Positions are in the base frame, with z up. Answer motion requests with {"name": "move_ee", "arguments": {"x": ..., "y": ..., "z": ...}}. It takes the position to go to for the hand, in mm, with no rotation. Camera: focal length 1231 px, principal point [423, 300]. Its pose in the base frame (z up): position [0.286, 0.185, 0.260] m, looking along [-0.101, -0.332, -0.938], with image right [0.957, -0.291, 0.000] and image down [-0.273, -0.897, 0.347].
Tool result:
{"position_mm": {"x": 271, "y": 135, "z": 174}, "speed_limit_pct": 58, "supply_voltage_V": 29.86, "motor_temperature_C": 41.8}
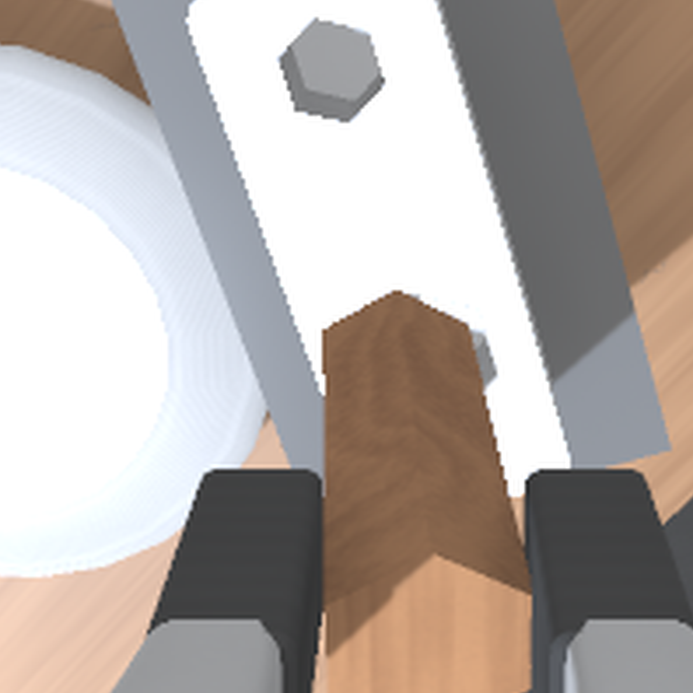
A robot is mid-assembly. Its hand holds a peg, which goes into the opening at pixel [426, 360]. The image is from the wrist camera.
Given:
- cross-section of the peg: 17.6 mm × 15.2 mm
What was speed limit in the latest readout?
58%
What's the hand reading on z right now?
174
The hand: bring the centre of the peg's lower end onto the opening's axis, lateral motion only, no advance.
{"name": "move_ee", "arguments": {"x": 270, "y": 119, "z": 174}}
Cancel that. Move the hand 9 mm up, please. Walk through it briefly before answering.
Now at {"x": 271, "y": 135, "z": 174}
Move by {"x": 0, "y": 0, "z": 9}
x: 271 + 0 = 271
y: 135 + 0 = 135
z: 174 + 9 = 183
Final answer: {"name": "move_ee", "arguments": {"x": 271, "y": 135, "z": 183}}
